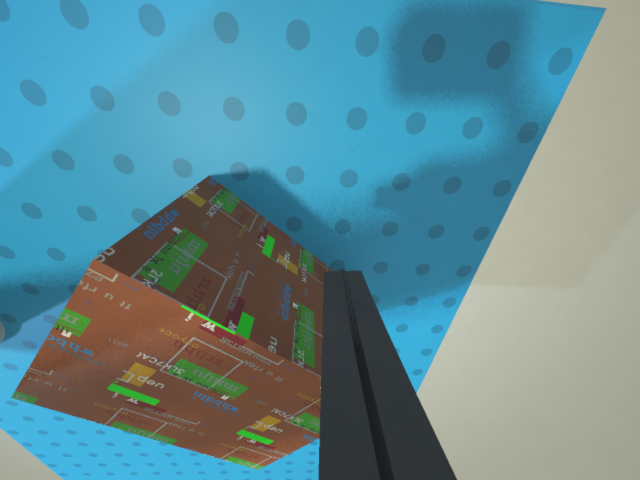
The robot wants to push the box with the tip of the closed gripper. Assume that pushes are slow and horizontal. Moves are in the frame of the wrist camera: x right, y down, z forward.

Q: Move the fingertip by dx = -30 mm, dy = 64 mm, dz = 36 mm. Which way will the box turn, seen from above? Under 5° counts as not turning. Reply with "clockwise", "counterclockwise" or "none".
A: clockwise

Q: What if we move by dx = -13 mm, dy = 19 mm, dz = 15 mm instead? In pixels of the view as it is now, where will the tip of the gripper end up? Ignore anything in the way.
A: (309, 318)

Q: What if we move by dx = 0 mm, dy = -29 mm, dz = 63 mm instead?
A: (332, 220)

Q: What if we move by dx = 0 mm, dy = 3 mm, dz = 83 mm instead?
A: (331, 266)

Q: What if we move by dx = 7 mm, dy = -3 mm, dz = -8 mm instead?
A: (364, 278)
